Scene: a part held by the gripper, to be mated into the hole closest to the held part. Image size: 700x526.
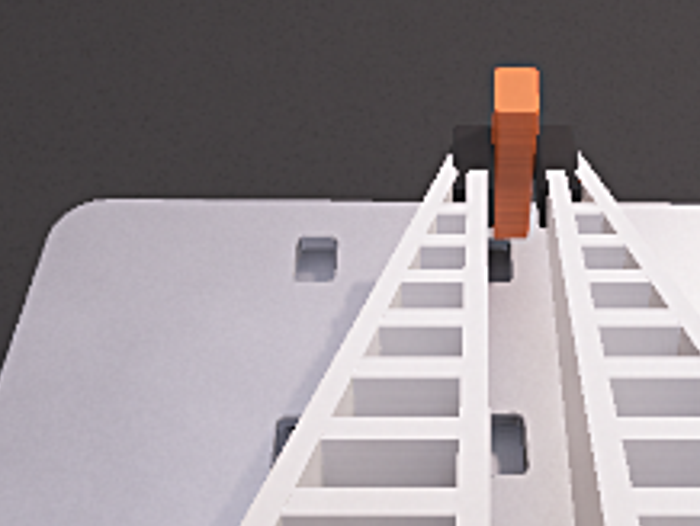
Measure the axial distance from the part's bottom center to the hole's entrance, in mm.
8.5 mm
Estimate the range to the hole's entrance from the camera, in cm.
16.8 cm
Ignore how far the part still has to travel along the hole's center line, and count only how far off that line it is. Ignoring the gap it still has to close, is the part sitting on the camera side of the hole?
No
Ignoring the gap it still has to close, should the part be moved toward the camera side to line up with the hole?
Yes
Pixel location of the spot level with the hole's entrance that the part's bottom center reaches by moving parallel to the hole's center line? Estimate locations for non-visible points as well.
x=505, y=243
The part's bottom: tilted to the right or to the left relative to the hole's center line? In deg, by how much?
Right, 4 degrees
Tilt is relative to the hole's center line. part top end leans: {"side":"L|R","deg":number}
{"side":"L","deg":4}
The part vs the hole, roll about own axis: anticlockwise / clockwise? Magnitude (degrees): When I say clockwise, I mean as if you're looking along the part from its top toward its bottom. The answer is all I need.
Clockwise, 2 degrees
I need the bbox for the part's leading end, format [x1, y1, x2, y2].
[491, 198, 529, 239]
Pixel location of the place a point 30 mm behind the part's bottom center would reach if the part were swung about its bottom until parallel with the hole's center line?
x=528, y=110
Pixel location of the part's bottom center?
x=510, y=218
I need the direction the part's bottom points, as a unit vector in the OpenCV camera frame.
[0.00, 0.63, 0.78]
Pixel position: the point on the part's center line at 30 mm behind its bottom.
x=515, y=114
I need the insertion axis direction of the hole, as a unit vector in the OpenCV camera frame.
[-0.07, 0.65, 0.76]
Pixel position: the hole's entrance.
x=492, y=259
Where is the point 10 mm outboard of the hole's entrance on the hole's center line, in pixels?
x=496, y=229
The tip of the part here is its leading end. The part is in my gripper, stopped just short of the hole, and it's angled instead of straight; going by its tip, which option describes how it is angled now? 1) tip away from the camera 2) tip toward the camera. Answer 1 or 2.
1
